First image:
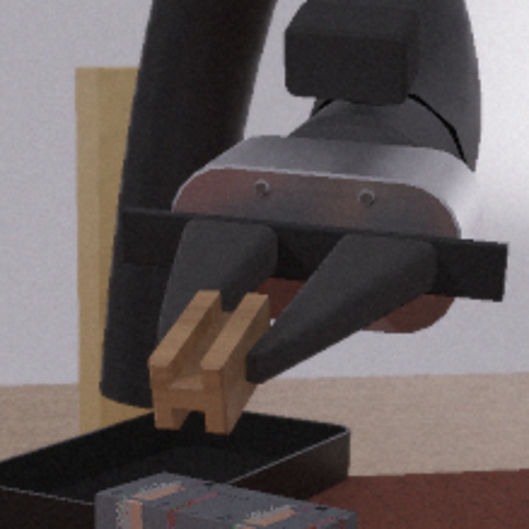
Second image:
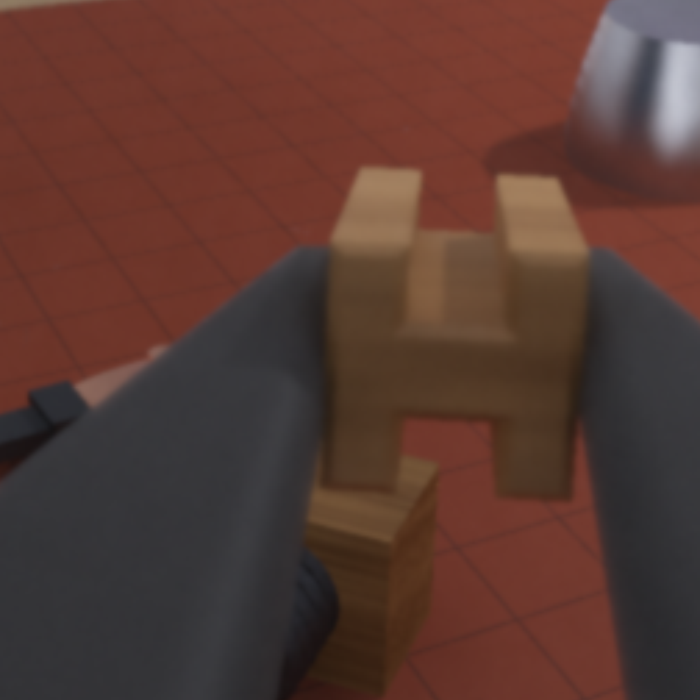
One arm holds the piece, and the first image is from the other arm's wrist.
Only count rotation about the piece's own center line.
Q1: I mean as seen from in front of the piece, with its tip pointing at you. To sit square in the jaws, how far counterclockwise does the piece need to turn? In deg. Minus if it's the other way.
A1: -3
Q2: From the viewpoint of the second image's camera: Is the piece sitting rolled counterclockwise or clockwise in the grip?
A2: clockwise
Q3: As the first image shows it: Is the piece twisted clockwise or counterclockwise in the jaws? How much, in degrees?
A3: counterclockwise, 3 deg
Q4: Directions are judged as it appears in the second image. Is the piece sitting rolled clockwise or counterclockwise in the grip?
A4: clockwise
